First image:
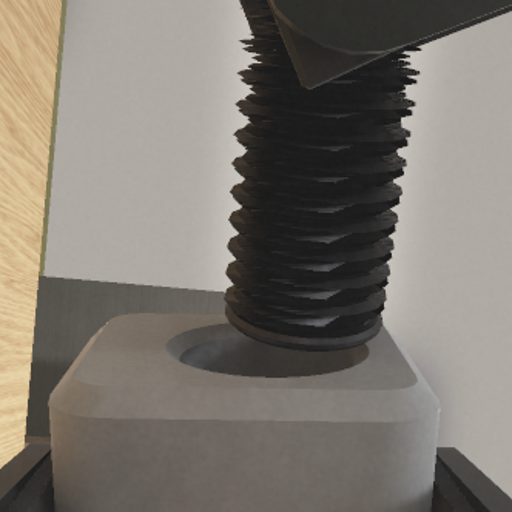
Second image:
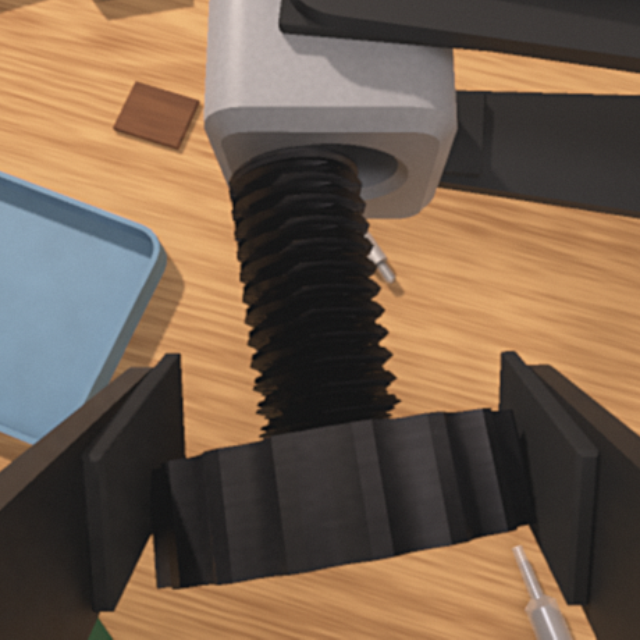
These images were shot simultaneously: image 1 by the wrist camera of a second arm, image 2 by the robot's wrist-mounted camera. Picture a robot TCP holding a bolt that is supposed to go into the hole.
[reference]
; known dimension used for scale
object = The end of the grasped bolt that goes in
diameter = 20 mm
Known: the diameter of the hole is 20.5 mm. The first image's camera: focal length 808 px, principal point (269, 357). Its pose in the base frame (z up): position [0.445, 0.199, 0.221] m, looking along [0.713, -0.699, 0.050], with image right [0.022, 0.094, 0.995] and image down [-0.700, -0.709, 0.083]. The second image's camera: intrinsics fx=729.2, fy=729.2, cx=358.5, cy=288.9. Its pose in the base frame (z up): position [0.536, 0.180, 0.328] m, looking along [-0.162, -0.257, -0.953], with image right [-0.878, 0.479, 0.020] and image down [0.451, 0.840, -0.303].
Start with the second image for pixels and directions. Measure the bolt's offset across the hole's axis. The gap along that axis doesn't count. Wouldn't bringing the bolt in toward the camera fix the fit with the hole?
No

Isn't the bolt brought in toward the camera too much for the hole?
Yes

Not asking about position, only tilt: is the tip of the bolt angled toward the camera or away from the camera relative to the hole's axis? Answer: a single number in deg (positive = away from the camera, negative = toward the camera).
3

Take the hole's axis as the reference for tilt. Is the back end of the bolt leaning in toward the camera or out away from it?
toward

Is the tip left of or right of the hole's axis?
Left

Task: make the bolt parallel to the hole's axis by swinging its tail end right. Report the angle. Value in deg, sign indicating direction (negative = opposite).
-9

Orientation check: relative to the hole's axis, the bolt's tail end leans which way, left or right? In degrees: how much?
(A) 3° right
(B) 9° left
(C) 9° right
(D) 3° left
C
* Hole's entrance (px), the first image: (267, 346)
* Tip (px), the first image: (302, 320)
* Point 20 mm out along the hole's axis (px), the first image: (271, 170)
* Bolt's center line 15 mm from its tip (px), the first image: (315, 200)
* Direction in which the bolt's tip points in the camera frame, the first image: [-0.08, 0.90, 0.43]
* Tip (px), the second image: (293, 176)
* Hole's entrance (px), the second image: (332, 176)
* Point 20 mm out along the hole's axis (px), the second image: (332, 302)
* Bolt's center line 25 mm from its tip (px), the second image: (318, 338)
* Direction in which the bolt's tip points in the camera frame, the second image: [-0.16, -0.95, 0.28]
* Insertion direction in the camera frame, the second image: [-0.01, -0.97, 0.24]
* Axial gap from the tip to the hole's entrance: 1.8 mm
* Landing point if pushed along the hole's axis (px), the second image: (293, 164)
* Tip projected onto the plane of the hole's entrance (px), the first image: (302, 334)

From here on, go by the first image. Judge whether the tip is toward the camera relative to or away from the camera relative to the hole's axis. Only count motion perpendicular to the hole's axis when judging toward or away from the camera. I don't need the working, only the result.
Away

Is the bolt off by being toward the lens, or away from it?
Away from the lens, 5.9 mm.

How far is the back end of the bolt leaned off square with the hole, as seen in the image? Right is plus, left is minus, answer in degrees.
3°

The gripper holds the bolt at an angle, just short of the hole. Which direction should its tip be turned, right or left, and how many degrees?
Right, 3 degrees
